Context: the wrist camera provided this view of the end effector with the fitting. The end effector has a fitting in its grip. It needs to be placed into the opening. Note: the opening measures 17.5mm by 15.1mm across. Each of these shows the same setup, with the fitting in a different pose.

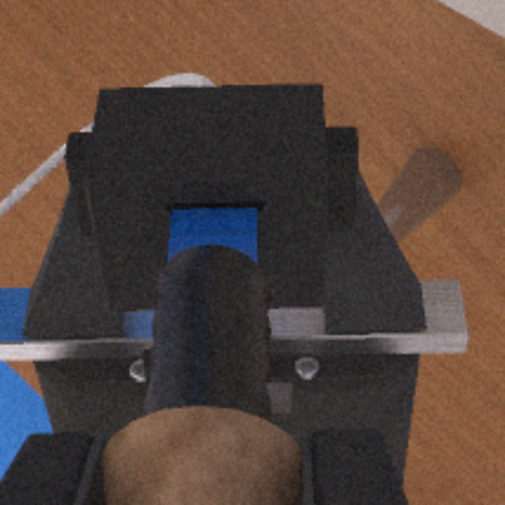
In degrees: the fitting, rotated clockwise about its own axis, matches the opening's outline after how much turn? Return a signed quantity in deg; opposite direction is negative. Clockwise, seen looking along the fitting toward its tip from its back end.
0
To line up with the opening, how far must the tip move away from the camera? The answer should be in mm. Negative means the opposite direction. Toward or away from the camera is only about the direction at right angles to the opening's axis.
0.0

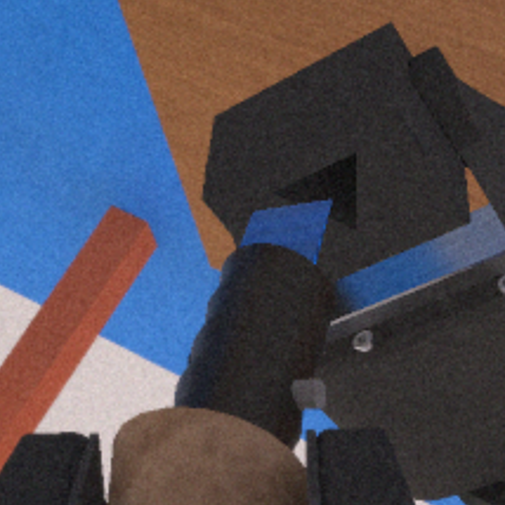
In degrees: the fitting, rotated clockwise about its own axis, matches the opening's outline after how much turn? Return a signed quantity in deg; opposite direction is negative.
-12
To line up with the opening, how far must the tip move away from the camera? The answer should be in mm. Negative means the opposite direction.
6.3

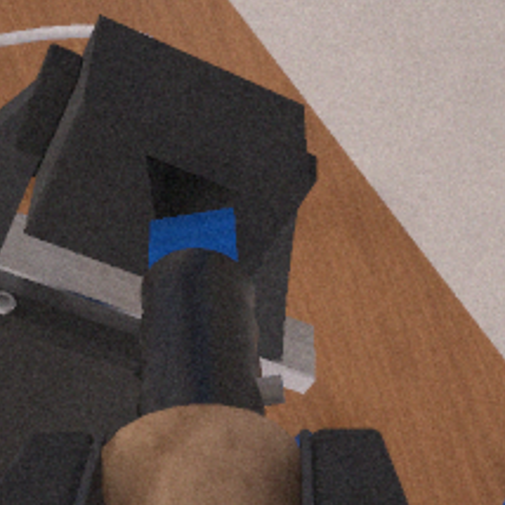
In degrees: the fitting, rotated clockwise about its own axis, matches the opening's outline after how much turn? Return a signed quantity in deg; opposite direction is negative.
36
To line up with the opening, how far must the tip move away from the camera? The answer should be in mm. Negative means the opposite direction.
-5.5

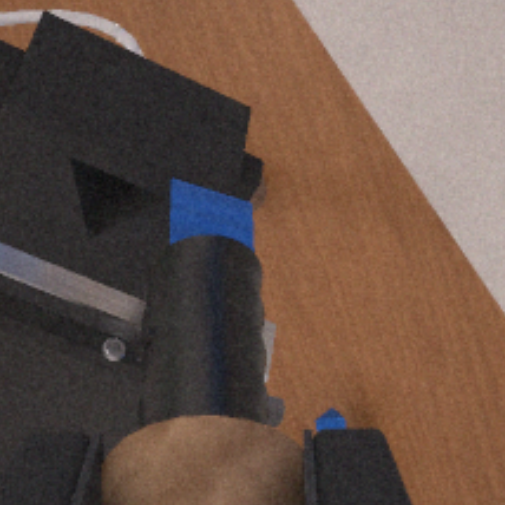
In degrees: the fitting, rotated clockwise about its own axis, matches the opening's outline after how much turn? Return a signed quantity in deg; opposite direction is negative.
2
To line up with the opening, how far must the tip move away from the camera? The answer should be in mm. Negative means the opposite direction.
4.5

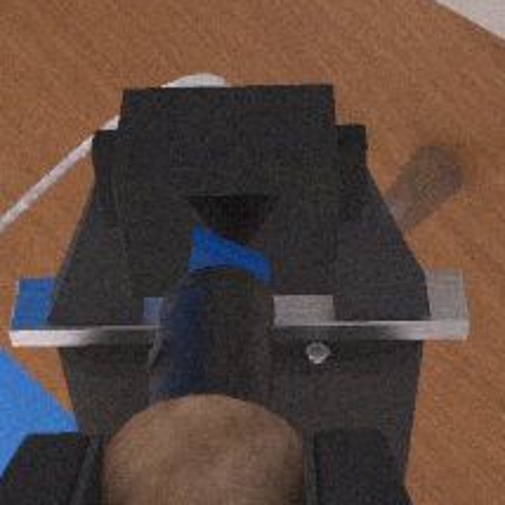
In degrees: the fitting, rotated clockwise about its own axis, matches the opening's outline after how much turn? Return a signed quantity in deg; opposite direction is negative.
-29
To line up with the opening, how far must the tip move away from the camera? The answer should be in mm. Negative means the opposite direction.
0.0

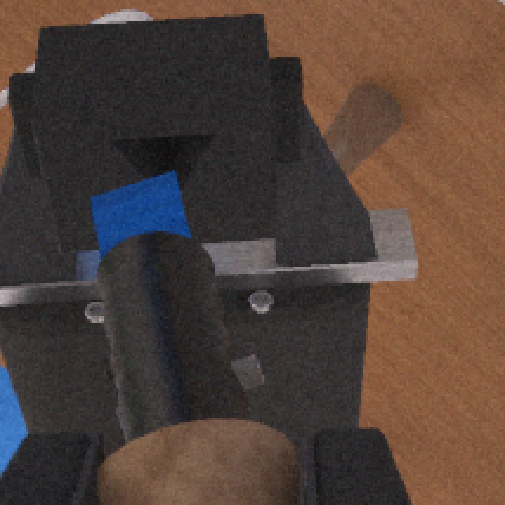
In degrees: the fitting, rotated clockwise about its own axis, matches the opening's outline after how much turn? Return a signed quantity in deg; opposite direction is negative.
12
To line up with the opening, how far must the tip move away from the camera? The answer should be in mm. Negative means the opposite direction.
0.1
